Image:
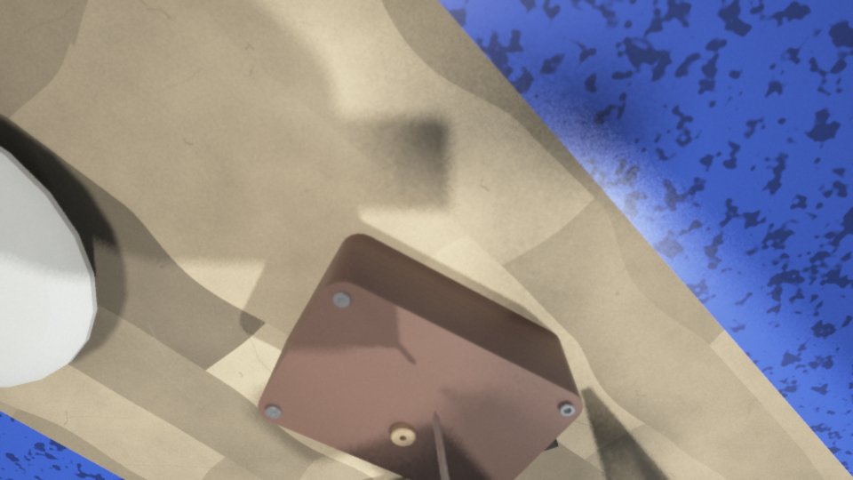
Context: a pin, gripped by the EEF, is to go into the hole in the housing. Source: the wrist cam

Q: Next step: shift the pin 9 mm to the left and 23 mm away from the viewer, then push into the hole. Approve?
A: No. Swing the pin's rear end 6° to the left and 6° away from the viewer, pivoting on its tip. Then make that move, and push it straight in.
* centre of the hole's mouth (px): (403, 438)
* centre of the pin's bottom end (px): (434, 411)
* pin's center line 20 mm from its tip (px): (443, 470)
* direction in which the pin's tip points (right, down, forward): [-0.09, -0.34, 0.94]
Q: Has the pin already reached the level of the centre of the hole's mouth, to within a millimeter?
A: no
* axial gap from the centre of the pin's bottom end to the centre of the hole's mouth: 11 mm
